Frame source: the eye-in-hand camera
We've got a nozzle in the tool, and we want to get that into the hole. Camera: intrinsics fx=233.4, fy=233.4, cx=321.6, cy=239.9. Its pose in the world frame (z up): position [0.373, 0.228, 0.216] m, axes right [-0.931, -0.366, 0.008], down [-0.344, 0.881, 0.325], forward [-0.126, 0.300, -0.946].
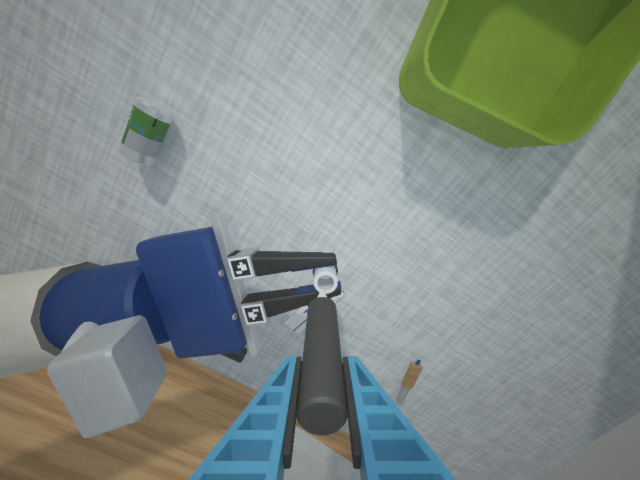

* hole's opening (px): (325, 282)
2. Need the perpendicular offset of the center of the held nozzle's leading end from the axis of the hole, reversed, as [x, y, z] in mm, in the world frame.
[-1.7, -2.0, -0.1]
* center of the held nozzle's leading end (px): (322, 291)
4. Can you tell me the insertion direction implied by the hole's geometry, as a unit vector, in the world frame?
[-0.04, 0.08, -1.00]
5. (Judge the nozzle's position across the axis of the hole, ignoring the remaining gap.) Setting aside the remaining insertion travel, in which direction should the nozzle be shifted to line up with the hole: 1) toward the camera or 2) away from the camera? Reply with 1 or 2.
1
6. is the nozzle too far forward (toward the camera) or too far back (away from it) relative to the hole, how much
too far back, 1.2 mm
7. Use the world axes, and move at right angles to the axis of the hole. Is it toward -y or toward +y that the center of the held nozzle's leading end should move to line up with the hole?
-y
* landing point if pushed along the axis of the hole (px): (322, 284)
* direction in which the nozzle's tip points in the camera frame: [0.00, -0.29, 0.96]
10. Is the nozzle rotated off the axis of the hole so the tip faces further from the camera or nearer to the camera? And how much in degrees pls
nearer, 3°
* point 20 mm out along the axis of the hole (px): (326, 297)
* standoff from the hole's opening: 9.5 mm
